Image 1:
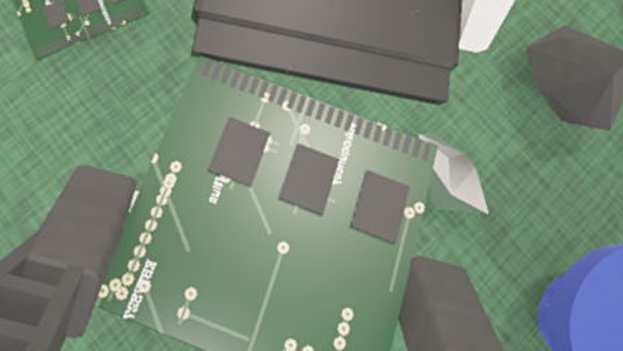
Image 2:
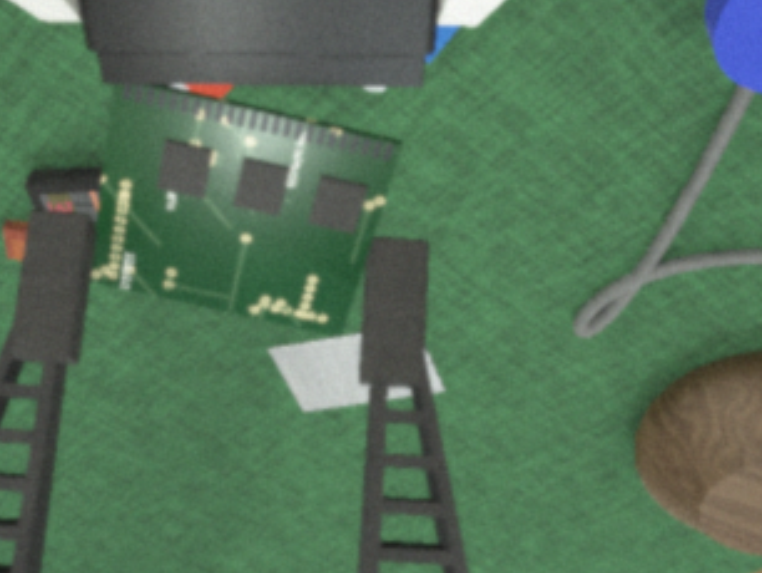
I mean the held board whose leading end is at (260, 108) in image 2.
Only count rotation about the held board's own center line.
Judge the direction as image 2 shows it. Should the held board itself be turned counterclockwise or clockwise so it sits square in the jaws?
Counterclockwise

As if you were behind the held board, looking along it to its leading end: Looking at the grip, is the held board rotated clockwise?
No
